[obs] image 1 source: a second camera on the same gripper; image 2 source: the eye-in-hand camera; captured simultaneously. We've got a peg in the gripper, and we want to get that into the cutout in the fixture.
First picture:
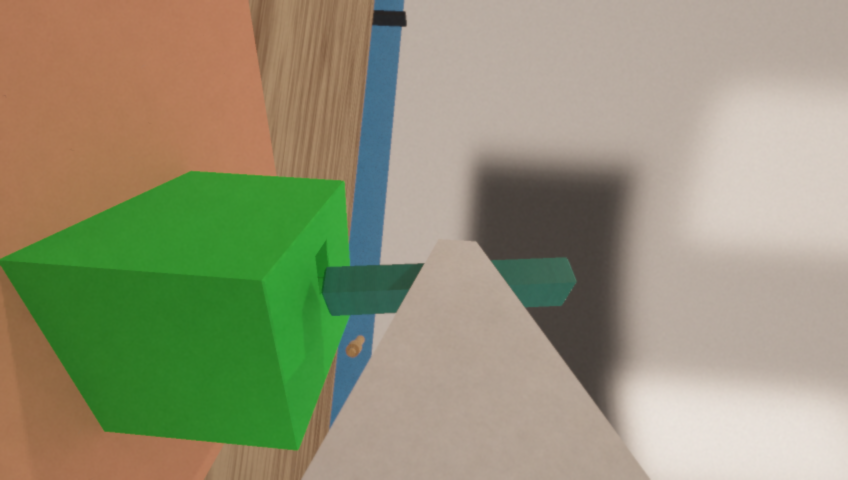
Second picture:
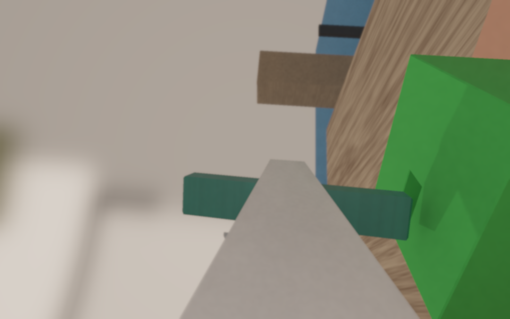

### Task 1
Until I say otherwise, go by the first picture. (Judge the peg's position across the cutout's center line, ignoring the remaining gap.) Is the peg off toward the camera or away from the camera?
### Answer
toward the camera
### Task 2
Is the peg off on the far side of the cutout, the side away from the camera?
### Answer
No
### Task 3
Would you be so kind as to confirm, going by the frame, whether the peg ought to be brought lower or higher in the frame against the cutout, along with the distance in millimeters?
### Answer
Higher, 6 mm
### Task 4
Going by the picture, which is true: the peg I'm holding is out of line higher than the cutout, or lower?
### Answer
lower
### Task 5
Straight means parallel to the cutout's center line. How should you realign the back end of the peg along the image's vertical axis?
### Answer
Tilt it down
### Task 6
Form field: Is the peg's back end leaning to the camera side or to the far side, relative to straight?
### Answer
The back end leans 4.0° to the far side.
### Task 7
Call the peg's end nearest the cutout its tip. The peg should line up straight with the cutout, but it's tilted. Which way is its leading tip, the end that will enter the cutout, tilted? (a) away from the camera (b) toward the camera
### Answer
b
